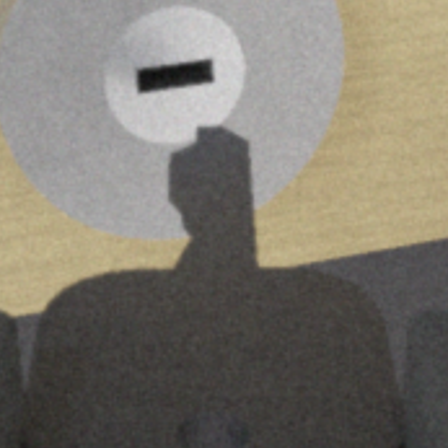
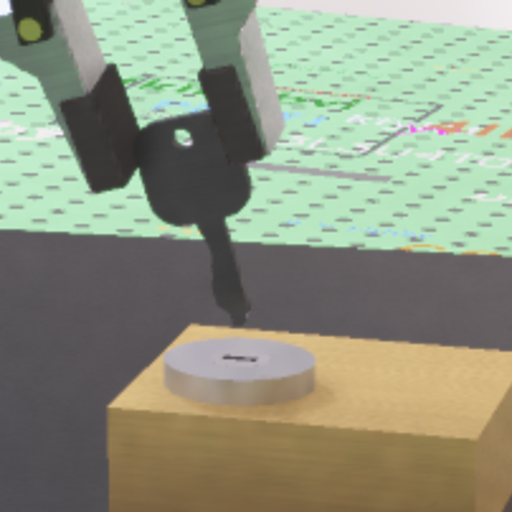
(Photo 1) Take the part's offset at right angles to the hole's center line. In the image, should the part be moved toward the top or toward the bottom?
Top
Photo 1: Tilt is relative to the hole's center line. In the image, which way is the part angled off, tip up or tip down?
Tip up
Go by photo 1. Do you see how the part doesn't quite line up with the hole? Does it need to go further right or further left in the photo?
It needs to go further left.
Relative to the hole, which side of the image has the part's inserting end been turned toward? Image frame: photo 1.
Right
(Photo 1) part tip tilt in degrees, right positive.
16
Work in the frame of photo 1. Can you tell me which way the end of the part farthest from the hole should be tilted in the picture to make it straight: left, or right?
Right
